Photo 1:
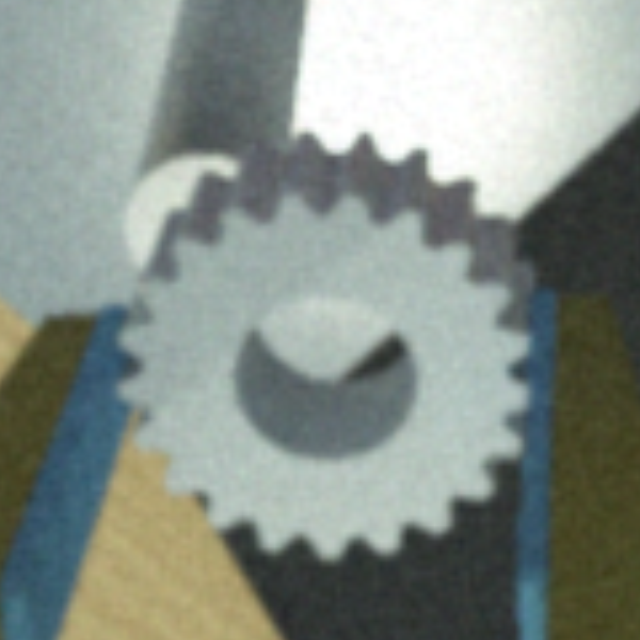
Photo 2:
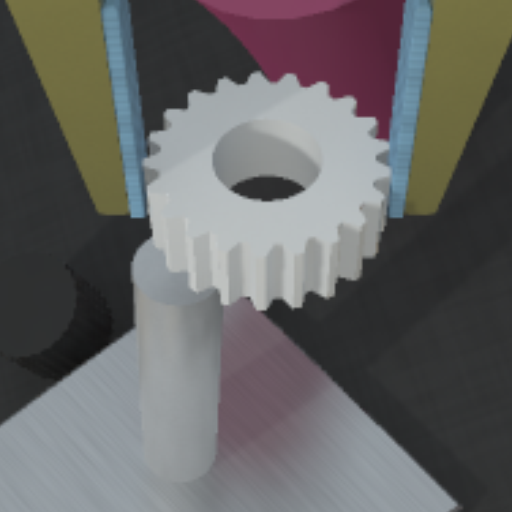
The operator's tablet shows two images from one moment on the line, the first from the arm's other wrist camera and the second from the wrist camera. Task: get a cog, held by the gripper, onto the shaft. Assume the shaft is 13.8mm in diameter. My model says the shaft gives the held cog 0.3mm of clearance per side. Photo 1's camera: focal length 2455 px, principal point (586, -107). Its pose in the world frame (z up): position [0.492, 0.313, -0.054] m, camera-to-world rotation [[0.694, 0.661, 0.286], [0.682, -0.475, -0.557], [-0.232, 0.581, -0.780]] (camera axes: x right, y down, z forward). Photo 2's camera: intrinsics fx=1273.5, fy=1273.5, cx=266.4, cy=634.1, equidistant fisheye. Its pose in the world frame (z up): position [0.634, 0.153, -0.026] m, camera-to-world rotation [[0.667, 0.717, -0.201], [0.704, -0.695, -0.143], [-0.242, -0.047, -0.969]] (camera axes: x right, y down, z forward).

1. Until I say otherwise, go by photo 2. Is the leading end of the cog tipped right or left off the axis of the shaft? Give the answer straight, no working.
Right
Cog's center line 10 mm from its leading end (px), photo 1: (328, 366)
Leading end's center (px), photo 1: (340, 304)
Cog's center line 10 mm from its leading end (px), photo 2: (267, 169)
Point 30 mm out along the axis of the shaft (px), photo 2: (178, 135)
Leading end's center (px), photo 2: (267, 214)
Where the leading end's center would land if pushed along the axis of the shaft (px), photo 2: (262, 272)
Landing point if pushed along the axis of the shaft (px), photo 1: (346, 224)
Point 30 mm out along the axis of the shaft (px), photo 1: (170, 412)
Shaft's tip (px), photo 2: (178, 267)
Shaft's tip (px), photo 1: (205, 227)
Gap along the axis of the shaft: 14.1 mm
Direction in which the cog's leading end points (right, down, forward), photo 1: [0.00, -0.34, 0.94]
